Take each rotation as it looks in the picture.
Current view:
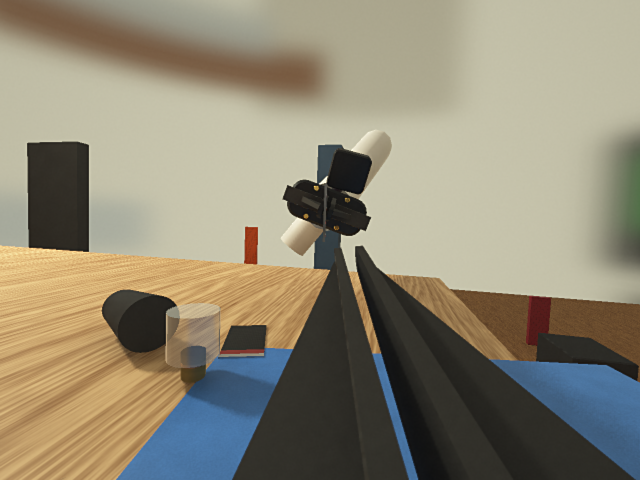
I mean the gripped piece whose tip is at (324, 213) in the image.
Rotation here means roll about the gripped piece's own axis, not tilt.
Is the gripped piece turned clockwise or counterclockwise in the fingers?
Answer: counterclockwise

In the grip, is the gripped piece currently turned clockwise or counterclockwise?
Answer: counterclockwise

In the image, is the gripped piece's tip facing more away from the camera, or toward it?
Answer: toward
